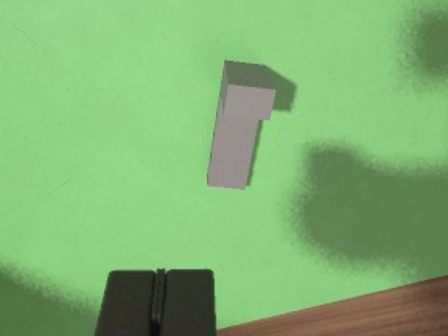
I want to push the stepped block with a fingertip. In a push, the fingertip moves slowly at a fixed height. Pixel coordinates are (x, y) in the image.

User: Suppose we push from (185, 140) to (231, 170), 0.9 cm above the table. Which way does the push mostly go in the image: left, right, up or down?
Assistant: right

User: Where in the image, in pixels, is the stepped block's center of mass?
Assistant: (239, 115)

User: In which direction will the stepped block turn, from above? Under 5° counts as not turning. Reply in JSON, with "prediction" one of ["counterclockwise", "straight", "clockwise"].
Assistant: {"prediction": "counterclockwise"}
